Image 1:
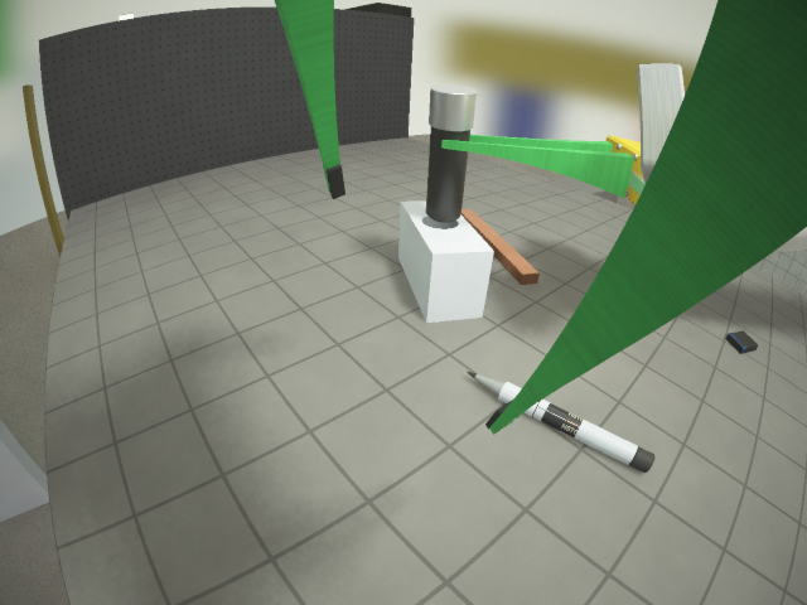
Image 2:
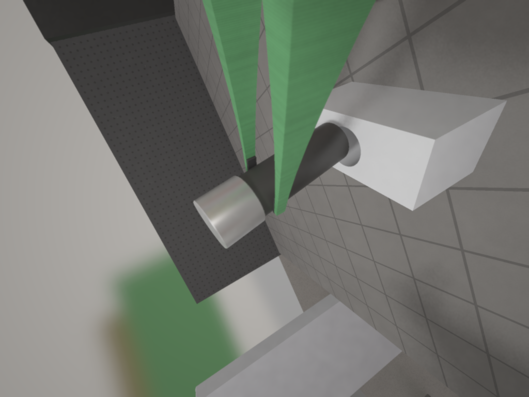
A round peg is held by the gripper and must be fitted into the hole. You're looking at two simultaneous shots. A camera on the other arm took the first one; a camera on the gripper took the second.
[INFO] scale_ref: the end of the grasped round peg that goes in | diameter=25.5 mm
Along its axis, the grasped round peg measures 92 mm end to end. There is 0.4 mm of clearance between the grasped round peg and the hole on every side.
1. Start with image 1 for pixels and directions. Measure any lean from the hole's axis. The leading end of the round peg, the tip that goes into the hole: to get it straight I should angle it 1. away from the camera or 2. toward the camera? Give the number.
2
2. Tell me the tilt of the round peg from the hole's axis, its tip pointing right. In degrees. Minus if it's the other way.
0
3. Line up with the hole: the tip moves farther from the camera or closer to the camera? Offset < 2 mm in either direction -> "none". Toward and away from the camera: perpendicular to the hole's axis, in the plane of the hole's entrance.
closer
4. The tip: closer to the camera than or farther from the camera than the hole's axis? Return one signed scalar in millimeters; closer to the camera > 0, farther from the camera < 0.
-7
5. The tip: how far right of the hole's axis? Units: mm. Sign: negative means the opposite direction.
+2
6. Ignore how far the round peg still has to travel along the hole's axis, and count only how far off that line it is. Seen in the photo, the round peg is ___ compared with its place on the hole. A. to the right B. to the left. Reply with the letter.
A
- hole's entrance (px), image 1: (440, 221)
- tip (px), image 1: (443, 214)
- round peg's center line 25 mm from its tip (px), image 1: (445, 183)
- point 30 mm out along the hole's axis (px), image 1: (443, 181)
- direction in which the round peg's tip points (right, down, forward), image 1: [-0.02, 0.73, 0.68]
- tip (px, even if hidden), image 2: (333, 140)
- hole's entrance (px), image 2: (344, 147)
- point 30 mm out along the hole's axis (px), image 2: (305, 165)
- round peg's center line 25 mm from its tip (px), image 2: (306, 159)
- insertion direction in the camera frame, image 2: [0.86, -0.43, 0.26]
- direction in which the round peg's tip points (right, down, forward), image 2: [0.77, -0.54, 0.34]
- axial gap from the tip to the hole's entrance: 3 mm
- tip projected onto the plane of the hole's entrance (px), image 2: (337, 138)
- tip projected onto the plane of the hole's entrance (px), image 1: (442, 218)
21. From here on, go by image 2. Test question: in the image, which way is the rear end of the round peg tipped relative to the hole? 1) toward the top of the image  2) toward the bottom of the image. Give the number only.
2
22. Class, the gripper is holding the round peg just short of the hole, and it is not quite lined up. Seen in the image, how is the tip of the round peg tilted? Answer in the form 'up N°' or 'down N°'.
up 8°
